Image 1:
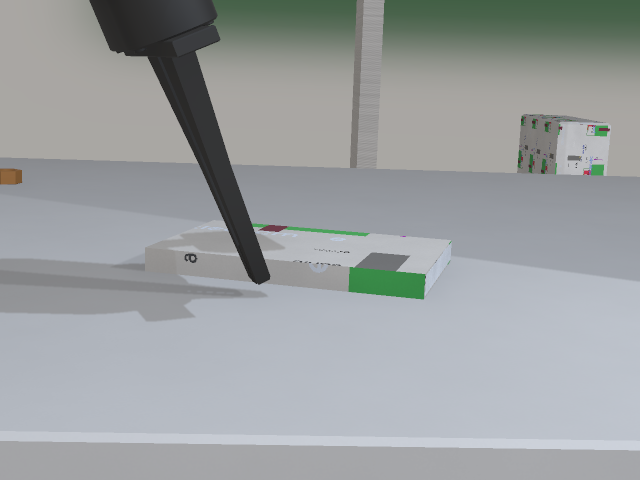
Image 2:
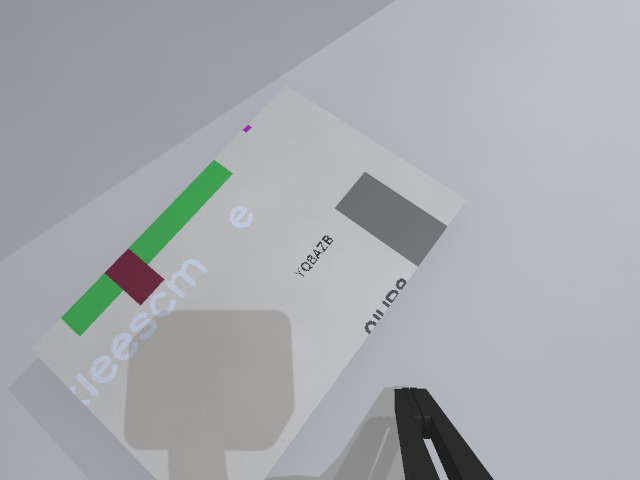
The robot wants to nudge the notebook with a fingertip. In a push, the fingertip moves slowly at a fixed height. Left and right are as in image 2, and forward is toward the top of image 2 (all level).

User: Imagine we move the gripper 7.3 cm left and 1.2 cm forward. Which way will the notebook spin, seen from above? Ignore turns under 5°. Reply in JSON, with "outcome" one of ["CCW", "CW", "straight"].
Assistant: {"outcome": "CW"}
